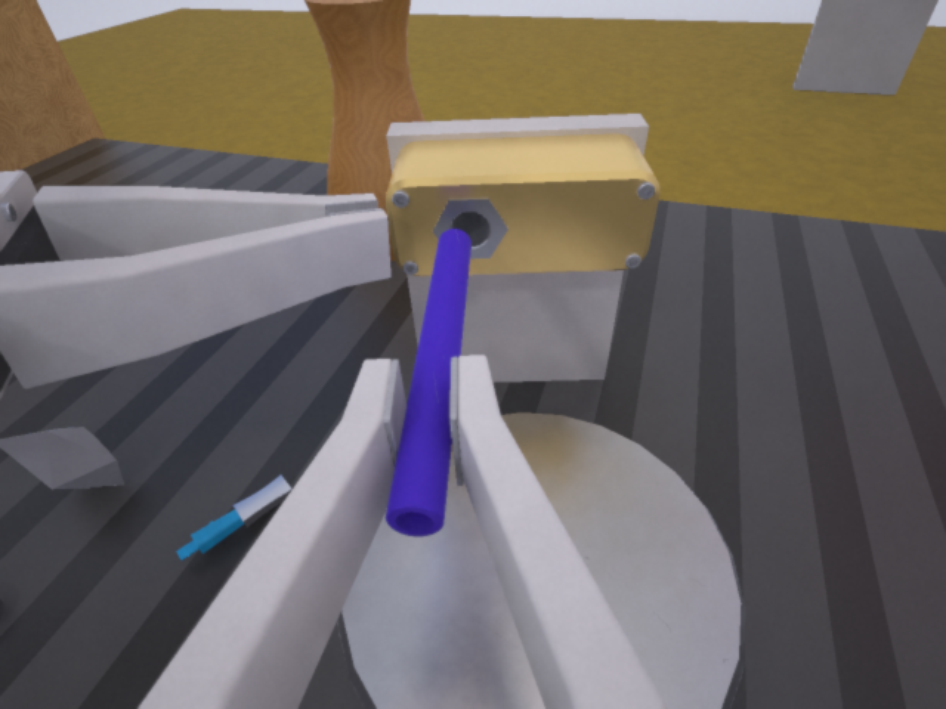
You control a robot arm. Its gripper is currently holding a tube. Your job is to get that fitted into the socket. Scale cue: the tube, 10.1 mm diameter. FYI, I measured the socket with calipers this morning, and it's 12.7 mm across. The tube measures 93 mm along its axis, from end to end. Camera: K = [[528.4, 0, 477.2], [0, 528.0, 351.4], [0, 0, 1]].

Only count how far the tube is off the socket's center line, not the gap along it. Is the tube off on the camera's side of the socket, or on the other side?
the camera's side

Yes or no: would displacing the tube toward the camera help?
No

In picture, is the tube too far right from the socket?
No

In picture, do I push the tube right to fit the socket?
Yes

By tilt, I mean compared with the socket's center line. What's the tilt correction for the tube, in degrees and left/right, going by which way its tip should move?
2° left
